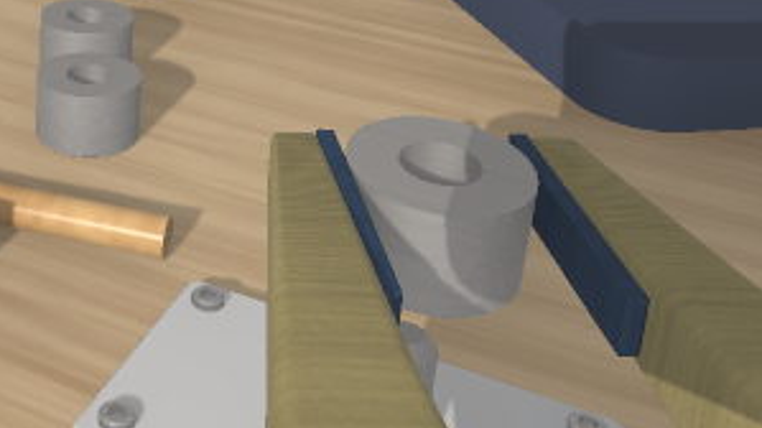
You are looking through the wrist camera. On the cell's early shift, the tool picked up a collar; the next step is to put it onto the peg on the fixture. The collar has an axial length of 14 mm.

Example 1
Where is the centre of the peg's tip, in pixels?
(407, 332)
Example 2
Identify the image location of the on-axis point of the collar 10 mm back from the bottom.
(436, 192)
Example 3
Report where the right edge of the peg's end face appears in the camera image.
(425, 336)
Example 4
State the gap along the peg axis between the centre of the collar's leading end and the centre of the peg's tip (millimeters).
13.7
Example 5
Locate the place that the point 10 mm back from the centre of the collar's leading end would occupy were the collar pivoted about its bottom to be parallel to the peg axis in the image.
(434, 190)
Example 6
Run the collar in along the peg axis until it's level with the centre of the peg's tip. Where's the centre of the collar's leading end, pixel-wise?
(415, 350)
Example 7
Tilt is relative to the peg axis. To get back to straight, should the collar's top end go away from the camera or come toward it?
Away
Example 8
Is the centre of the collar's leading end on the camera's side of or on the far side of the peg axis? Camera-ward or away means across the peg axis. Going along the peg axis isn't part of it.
camera's side
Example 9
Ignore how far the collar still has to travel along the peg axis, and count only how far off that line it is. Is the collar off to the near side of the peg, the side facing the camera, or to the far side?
near
